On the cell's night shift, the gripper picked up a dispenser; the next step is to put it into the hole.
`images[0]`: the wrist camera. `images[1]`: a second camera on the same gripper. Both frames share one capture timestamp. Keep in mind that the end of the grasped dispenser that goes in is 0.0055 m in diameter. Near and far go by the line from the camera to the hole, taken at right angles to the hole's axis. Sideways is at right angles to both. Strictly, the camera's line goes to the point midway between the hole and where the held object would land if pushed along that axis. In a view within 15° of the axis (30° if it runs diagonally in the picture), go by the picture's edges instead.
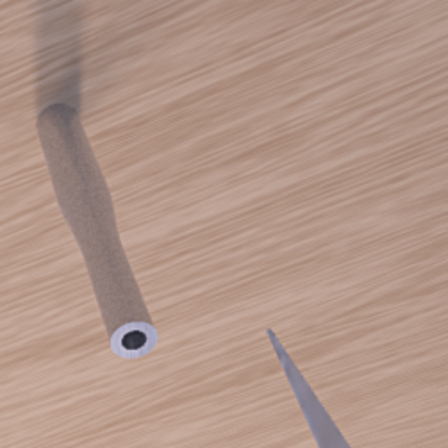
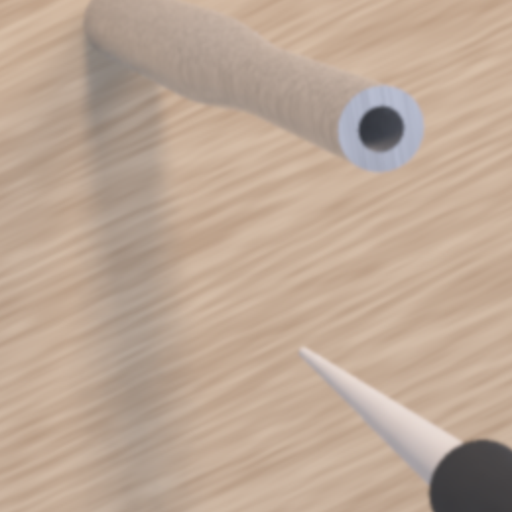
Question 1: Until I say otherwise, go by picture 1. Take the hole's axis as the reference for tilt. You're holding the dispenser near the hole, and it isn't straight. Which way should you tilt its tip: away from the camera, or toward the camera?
away

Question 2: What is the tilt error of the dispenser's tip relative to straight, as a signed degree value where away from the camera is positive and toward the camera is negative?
-2°

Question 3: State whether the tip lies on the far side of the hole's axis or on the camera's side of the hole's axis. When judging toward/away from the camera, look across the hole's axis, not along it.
Camera's side

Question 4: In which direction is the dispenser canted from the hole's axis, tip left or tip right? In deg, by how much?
Right, 1°

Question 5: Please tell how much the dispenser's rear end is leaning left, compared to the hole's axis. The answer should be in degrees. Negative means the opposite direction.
1
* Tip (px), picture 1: (269, 330)
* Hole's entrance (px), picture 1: (134, 340)
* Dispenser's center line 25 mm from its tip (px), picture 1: (325, 431)
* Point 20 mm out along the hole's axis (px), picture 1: (155, 402)
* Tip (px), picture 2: (303, 352)
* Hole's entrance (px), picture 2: (381, 129)
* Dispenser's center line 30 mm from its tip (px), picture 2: (438, 458)
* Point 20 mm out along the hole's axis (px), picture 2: (462, 162)
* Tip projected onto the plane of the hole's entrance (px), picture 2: (233, 290)
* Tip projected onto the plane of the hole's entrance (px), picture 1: (230, 265)

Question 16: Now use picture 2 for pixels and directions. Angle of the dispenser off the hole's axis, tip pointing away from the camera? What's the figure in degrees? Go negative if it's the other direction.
1

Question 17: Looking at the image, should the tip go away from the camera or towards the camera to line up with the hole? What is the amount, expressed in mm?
Away, 4.9 mm

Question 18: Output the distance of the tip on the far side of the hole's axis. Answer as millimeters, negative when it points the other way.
-4.9
